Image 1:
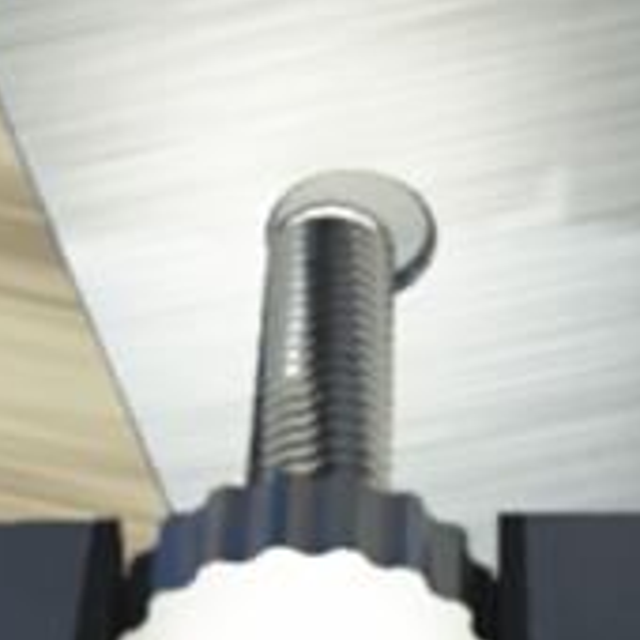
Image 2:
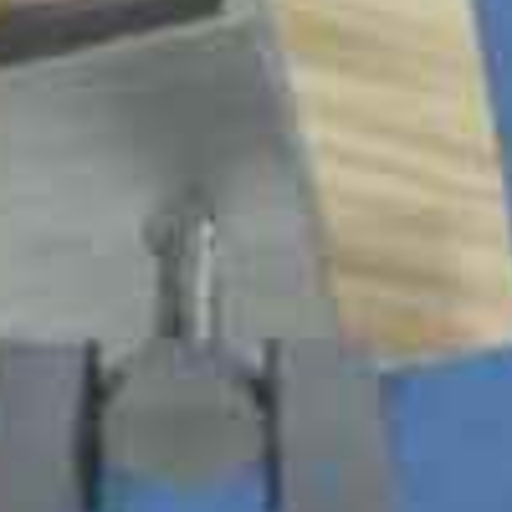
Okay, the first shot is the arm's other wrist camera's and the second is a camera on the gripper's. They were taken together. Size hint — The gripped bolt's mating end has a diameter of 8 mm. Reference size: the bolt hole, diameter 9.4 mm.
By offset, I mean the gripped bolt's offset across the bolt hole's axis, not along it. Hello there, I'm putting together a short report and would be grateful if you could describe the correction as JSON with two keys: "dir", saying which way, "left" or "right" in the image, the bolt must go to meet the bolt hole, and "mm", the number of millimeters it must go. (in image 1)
{"dir": "right", "mm": 1}

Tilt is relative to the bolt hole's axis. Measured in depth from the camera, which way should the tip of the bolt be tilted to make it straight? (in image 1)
Toward the camera

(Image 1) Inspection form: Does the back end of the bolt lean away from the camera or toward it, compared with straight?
The back end leans 2° toward the camera.
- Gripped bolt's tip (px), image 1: [331, 252]
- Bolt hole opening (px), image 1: [350, 238]
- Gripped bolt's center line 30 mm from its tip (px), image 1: [311, 609]
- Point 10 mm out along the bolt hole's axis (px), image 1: [348, 348]
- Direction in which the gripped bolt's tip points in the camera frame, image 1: [-0.02, -0.49, 0.87]
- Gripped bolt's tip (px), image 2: [191, 239]
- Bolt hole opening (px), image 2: [182, 234]
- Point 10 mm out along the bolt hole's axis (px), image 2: [179, 278]
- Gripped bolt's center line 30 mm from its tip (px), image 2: [183, 394]
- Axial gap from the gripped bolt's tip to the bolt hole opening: 1 mm
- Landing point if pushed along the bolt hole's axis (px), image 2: [191, 234]
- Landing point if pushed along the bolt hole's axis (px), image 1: [331, 238]
